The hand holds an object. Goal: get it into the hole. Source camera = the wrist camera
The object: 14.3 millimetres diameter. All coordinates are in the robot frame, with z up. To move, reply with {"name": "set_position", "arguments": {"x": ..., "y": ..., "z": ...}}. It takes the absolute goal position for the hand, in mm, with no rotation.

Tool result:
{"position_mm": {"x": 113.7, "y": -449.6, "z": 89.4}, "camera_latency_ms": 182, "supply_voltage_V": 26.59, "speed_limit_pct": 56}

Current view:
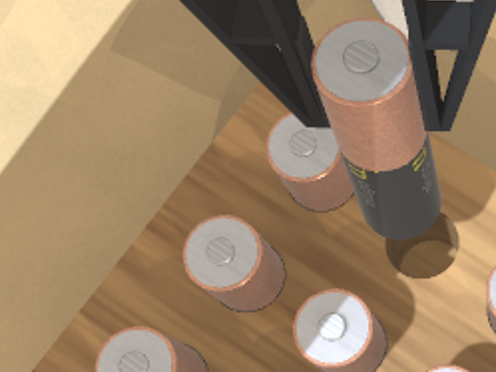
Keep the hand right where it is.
{"name": "set_position", "arguments": {"x": 113.7, "y": -449.6, "z": 89.4}}
